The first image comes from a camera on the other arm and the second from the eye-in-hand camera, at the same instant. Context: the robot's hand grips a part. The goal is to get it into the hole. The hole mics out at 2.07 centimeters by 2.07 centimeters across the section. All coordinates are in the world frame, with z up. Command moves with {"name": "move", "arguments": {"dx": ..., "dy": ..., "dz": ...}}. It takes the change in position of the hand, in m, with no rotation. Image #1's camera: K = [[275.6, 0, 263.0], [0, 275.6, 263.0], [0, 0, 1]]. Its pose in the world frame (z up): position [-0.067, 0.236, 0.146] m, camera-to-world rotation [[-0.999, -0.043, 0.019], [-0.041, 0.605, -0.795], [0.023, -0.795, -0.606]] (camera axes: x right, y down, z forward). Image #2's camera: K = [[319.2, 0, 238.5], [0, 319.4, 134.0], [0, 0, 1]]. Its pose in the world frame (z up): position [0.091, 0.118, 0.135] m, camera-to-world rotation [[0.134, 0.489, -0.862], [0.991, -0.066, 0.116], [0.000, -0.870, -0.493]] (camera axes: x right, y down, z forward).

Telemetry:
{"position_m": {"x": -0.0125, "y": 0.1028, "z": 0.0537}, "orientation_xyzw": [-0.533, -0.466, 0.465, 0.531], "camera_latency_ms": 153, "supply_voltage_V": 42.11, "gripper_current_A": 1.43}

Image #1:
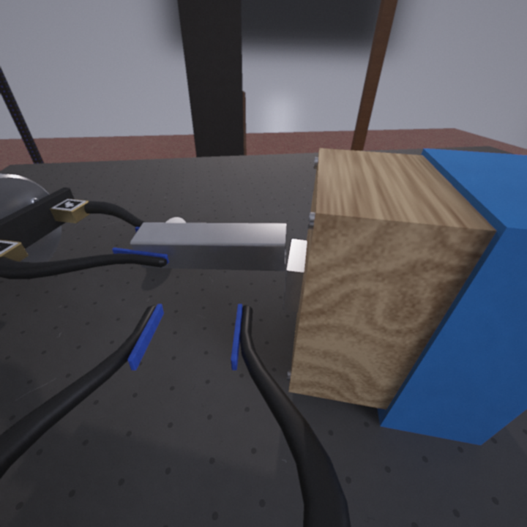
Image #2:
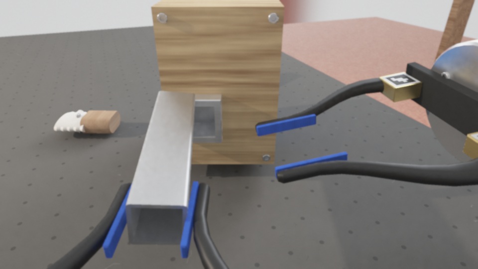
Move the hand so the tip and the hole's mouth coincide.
{"name": "move", "arguments": {"dx": -0.0014, "dy": 0.0108, "dz": -0.0107}}
